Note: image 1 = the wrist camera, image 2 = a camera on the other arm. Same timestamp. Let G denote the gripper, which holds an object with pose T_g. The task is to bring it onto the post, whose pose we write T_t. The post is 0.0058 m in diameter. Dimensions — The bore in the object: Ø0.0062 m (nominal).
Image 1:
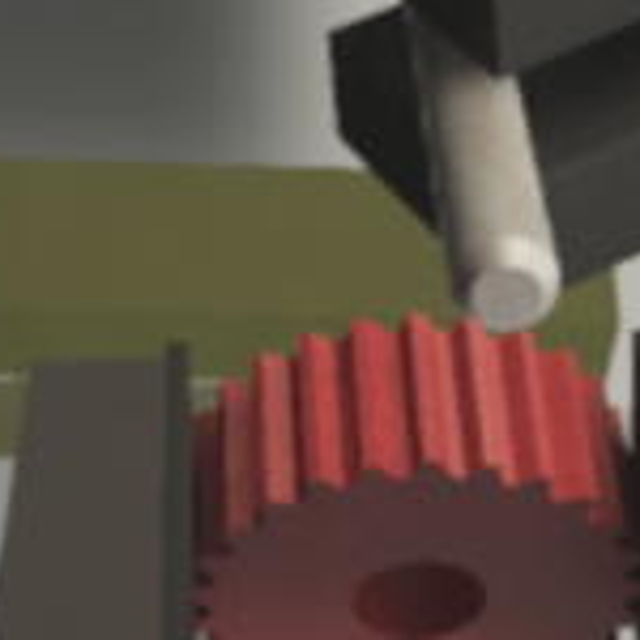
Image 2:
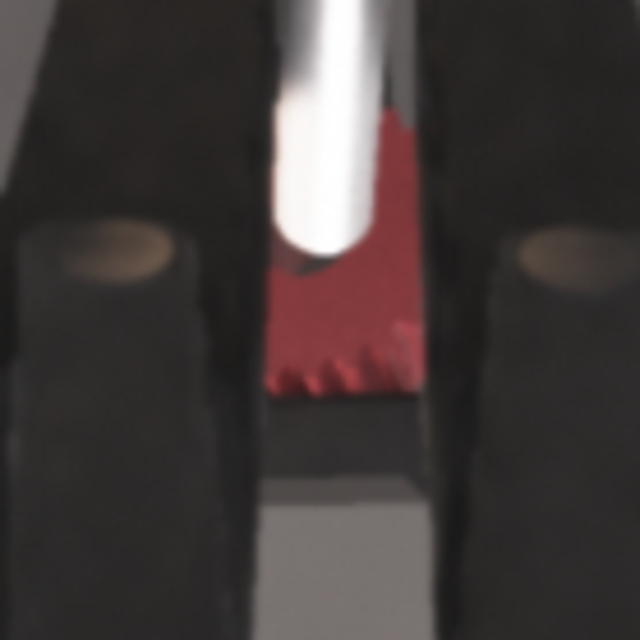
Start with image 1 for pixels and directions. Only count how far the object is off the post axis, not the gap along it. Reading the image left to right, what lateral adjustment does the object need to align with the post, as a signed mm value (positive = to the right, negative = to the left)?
+6 mm
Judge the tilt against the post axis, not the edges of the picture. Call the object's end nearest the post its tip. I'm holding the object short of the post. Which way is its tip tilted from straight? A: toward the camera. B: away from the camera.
A
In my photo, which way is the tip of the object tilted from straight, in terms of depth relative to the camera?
Toward the camera
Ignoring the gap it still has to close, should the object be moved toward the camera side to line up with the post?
No
